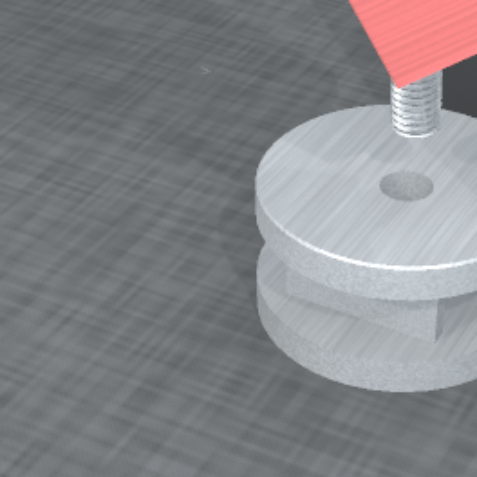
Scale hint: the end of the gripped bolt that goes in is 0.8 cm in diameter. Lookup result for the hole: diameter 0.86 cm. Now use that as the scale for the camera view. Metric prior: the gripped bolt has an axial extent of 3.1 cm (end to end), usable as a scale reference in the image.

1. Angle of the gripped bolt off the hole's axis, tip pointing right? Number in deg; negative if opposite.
+2
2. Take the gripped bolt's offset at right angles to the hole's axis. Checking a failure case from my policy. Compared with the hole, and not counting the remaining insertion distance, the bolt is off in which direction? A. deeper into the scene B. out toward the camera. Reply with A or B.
A
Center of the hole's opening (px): [406, 185]
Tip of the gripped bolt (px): [415, 125]
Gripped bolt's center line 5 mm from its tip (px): [415, 98]
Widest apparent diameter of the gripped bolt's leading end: 49 px
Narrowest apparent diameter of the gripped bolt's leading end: 28 px
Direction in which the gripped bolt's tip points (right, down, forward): [0.00, 0.80, 0.59]
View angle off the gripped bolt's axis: 56°
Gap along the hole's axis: 10.7 mm
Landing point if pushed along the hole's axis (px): [412, 182]
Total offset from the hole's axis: 1.4 mm
